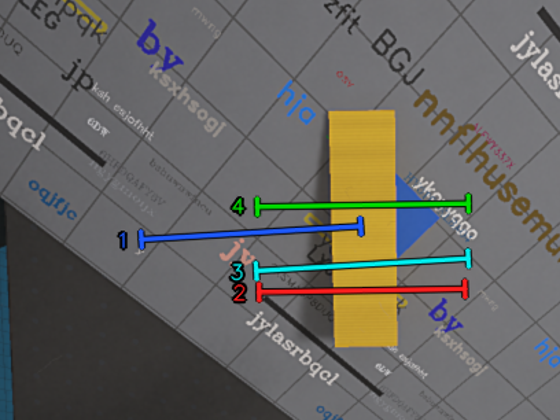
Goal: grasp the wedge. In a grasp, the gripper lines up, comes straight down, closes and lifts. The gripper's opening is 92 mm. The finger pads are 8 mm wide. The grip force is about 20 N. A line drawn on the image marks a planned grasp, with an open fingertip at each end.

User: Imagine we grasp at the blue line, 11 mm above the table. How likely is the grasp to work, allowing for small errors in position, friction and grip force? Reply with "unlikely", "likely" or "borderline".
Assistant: unlikely
